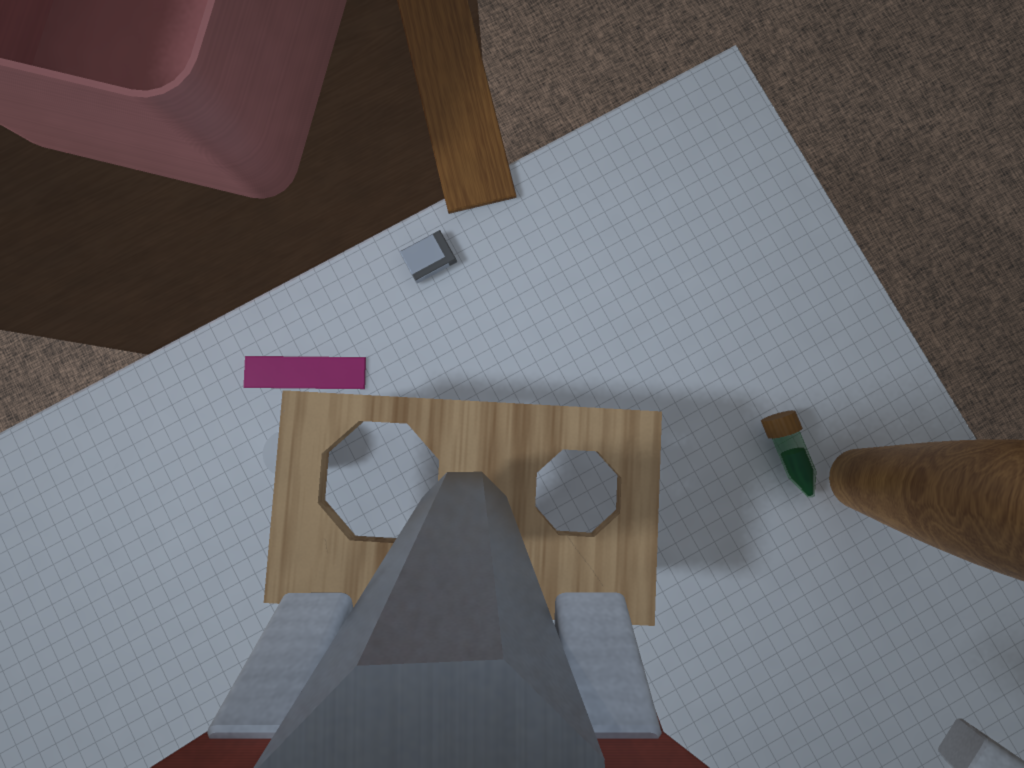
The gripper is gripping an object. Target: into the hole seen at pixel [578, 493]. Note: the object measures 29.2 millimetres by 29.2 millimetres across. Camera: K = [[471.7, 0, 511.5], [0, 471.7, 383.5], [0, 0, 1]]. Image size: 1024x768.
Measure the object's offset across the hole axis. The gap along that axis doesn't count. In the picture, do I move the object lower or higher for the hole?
Move it higher in the picture.
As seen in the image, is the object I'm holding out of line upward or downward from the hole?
downward
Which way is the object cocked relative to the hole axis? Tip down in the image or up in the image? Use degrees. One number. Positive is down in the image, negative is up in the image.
-0.5
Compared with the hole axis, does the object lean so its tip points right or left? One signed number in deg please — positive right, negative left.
-4.7
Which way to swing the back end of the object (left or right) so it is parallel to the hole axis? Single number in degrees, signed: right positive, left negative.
-4.7
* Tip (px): [464, 514]
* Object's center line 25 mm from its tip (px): [462, 532]
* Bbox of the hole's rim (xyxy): [535, 449, 621, 536]
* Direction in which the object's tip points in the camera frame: [-0.08, 0.06, 1.00]
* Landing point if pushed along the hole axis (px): [469, 505]
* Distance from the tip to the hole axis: 42.2 mm
